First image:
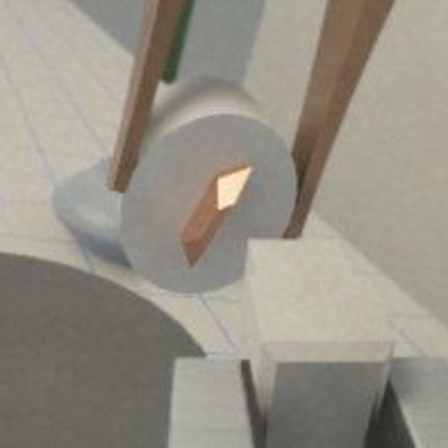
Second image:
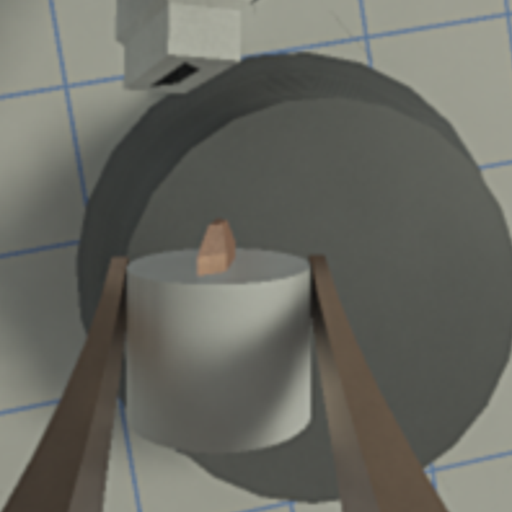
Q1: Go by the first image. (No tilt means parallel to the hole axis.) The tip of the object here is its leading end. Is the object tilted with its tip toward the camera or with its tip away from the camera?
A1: It's tilted 7° with its tip toward the camera.

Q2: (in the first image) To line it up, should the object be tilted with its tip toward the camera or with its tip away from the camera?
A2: Tilt it 7° with its tip away from the camera.

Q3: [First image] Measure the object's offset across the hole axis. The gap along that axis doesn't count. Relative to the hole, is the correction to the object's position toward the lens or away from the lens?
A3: Away from the lens

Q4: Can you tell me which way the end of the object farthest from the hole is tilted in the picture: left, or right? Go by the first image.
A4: Left

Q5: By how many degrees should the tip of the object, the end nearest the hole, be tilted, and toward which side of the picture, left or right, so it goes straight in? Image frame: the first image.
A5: 5° to the left

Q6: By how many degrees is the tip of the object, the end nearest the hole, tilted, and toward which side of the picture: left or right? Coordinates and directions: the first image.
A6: 5° to the right

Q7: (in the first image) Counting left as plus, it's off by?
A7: 7 mm

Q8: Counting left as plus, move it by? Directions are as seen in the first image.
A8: -7 mm
